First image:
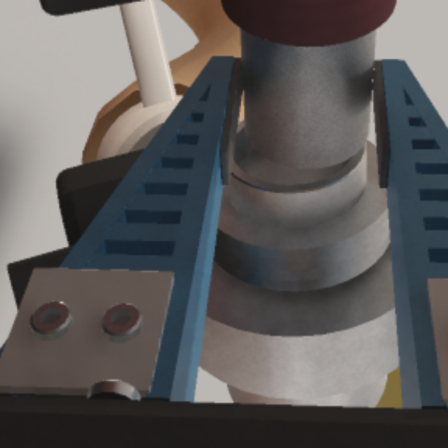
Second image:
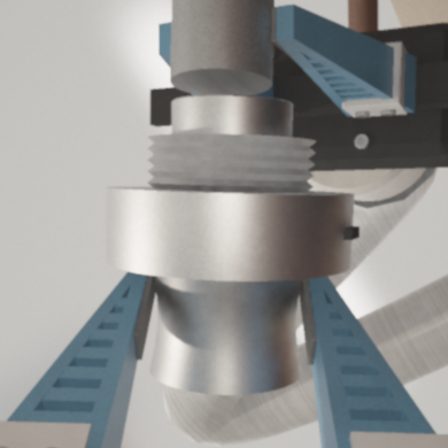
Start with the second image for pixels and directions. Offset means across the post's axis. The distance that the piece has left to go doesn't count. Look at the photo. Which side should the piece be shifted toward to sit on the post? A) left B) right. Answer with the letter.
A
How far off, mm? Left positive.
-3 mm
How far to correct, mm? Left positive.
3 mm
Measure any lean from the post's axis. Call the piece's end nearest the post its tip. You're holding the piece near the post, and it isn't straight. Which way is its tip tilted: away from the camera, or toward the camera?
toward
